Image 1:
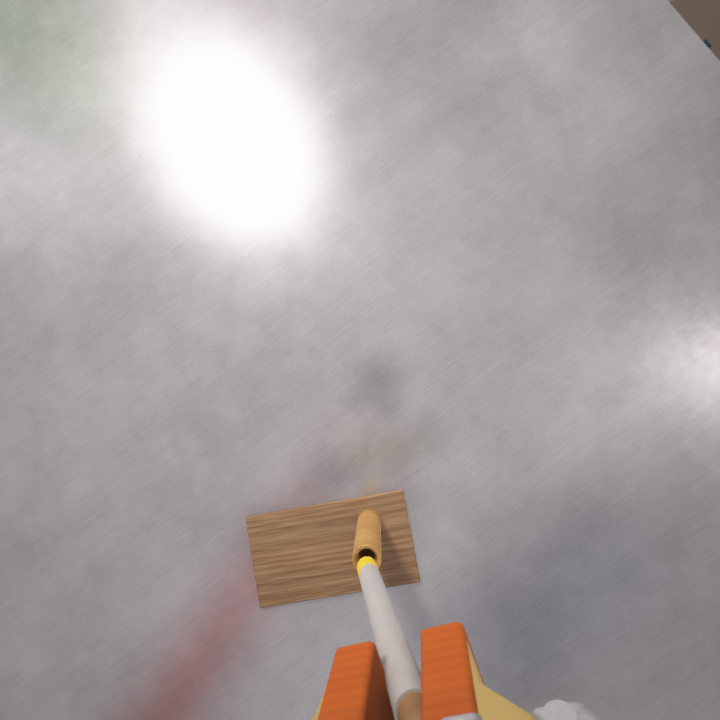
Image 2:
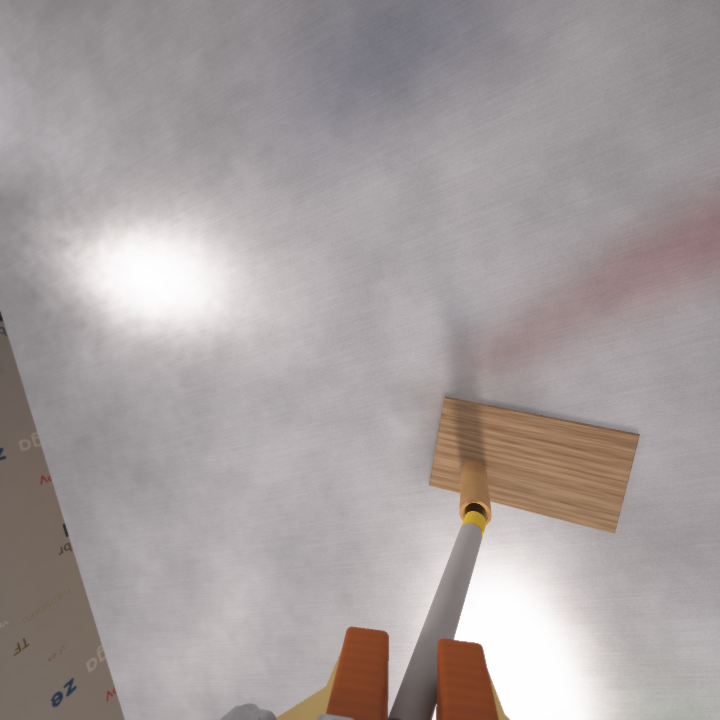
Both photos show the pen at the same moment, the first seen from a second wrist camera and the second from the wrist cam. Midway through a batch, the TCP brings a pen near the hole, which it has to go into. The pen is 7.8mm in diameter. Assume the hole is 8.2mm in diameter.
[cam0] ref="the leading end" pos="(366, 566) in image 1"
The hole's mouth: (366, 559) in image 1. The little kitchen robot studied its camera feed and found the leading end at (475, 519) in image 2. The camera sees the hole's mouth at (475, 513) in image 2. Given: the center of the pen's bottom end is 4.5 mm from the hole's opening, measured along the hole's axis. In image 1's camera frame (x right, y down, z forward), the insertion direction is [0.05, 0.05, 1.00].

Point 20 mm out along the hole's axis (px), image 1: (364, 587)
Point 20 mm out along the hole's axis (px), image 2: (476, 543)
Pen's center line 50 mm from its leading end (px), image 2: (440, 625)
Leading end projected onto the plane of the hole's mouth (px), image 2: (475, 513)
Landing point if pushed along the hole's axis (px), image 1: (366, 560)
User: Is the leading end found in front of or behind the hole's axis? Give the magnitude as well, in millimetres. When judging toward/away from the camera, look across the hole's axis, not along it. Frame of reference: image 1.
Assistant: 0 mm
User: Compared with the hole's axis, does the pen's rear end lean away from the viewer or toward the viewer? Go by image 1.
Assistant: Toward
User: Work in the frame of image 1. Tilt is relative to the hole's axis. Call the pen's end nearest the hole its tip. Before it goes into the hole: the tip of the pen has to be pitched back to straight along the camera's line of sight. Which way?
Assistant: Toward the lens
